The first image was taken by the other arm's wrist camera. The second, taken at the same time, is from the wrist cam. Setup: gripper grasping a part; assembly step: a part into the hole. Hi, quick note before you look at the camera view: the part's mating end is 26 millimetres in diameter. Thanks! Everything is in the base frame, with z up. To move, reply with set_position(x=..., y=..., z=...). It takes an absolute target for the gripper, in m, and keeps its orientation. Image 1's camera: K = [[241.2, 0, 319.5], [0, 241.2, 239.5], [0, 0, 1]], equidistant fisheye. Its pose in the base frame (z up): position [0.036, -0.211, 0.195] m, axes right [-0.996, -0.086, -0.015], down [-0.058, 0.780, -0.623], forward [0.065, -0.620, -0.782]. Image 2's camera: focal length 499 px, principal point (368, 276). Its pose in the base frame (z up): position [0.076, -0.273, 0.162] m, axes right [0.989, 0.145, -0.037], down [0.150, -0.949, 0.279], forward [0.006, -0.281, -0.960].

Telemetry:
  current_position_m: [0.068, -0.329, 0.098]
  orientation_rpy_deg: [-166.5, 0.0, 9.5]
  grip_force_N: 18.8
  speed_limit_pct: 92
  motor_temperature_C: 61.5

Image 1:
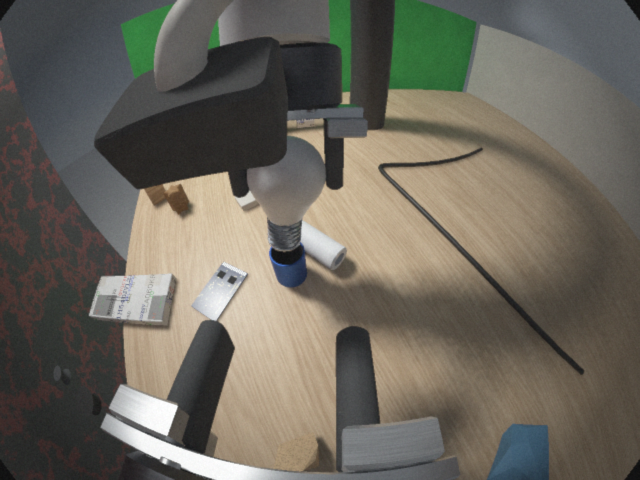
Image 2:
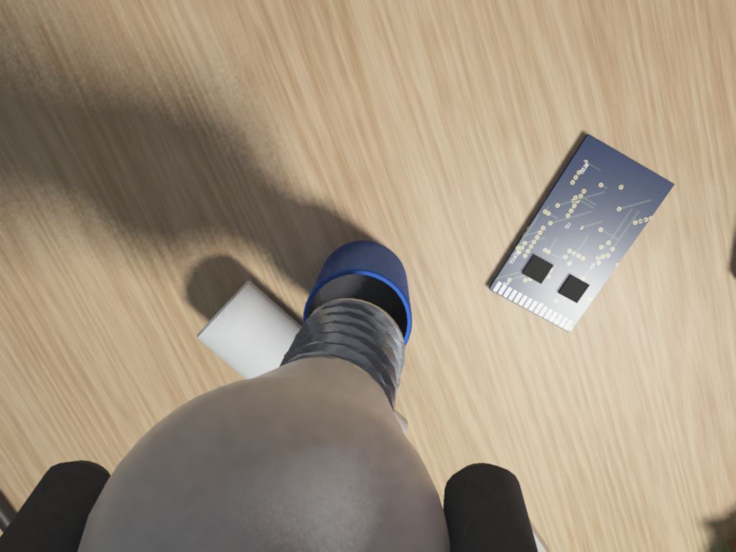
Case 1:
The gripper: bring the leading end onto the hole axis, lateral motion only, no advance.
set_position(x=0.068, y=-0.329, z=0.098)
